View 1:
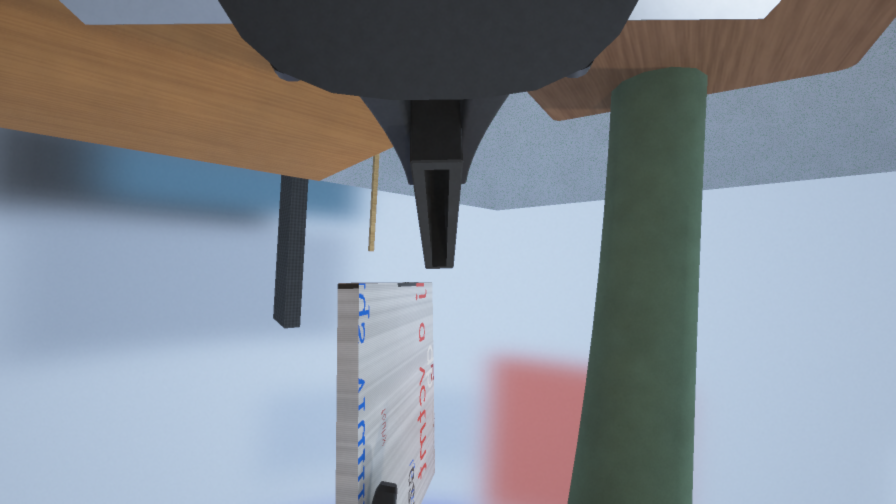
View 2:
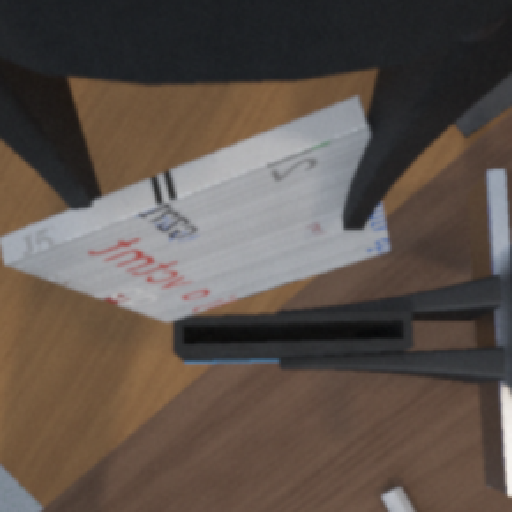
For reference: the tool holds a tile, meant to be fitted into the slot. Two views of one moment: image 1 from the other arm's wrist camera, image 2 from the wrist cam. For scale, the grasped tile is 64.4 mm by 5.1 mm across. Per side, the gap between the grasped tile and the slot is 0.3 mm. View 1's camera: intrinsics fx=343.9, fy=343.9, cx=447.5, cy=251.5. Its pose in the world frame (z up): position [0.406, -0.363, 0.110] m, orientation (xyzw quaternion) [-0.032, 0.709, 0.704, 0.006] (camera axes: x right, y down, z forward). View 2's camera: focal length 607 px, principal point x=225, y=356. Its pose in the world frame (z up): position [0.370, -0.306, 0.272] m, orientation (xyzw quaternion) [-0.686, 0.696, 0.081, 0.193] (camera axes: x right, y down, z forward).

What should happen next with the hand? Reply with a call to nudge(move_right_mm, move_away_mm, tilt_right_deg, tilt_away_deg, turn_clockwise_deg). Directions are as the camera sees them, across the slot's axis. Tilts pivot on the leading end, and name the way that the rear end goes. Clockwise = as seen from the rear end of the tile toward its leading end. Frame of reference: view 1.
nudge(12.3, -7.6, 0, -17, 13)
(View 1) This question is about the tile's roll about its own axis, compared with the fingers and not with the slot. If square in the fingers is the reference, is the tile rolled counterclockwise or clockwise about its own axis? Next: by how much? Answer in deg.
13.0° counterclockwise
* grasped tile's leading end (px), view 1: x=398, y=282
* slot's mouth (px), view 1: x=438, y=231
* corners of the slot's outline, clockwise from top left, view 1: x=424, y=169, x=449, y=169, x=446, y=266, x=432, y=266
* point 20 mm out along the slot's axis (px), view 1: x=440, y=295
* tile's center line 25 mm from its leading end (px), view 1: x=399, y=364
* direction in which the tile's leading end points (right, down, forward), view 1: [-0.02, -1.00, 0.09]
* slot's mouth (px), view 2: x=292, y=331
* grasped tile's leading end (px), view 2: x=271, y=280
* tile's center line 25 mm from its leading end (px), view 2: x=246, y=258
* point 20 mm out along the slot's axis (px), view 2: x=299, y=322
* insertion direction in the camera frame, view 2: [0.02, 0.09, 1.00]
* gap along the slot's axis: 14 mm
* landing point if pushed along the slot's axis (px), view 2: x=268, y=289
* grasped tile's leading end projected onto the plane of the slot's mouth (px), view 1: x=399, y=241
